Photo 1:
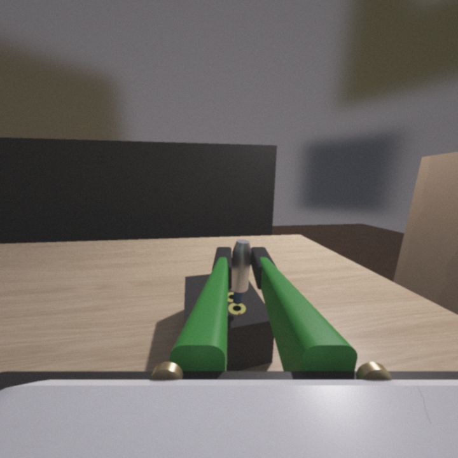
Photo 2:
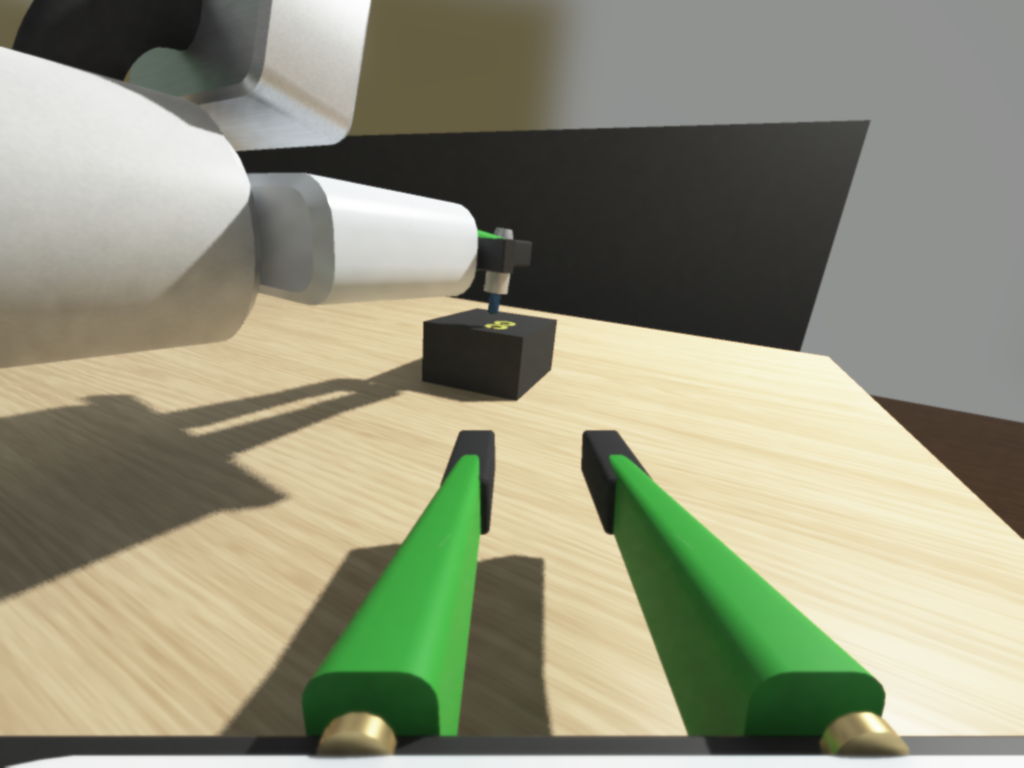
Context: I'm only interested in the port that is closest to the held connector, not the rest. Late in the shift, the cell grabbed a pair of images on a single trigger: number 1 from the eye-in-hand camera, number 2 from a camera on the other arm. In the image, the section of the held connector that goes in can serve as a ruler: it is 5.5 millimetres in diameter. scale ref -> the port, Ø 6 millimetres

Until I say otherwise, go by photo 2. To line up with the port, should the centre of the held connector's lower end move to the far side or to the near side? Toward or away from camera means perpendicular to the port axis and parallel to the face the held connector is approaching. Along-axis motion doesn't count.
Far side

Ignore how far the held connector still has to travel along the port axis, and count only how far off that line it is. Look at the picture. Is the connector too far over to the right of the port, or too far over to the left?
left

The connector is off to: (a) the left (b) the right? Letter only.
a

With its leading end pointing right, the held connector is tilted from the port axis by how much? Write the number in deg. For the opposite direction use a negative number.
-4

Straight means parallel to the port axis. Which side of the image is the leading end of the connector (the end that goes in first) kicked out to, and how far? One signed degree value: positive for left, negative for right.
4°

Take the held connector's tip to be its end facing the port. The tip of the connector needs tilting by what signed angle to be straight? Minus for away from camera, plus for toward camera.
+3°

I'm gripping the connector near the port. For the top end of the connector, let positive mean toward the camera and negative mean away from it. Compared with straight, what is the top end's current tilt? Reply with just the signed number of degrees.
3

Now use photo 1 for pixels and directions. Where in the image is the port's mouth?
[237, 308]

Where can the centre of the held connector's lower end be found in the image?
[237, 302]

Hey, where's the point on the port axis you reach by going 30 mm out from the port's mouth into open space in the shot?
[237, 266]

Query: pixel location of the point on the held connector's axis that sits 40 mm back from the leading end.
[242, 242]

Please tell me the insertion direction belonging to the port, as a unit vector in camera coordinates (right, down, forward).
[0.00, 0.97, 0.22]

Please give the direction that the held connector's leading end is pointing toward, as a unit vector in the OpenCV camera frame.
[-0.08, 0.97, 0.22]

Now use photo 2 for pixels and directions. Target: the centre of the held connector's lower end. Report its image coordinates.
[492, 313]

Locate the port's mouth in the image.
[496, 326]

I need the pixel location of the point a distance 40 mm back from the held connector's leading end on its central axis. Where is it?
[504, 230]

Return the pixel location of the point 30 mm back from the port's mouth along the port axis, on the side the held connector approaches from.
[500, 267]

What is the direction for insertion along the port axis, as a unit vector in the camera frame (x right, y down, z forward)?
[-0.09, 0.95, 0.31]

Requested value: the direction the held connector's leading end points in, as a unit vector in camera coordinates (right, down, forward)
[-0.15, 0.93, 0.35]

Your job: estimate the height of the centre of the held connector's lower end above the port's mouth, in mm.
7.2 mm

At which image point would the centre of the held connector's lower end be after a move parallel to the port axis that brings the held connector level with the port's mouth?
[491, 327]

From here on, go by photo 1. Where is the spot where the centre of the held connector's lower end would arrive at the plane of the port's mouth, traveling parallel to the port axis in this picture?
[236, 312]
